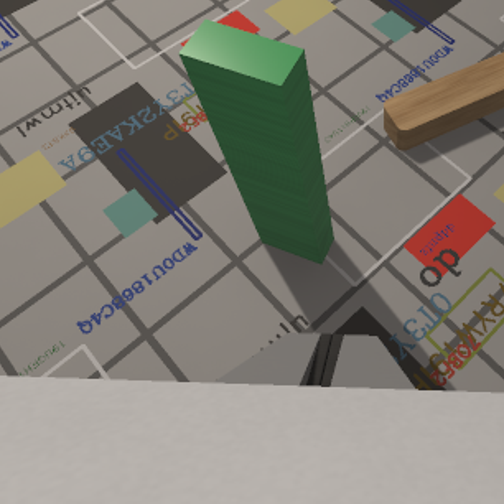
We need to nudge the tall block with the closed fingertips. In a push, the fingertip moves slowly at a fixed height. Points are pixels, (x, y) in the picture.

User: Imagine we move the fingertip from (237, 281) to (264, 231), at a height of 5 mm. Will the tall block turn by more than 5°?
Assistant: Yes.
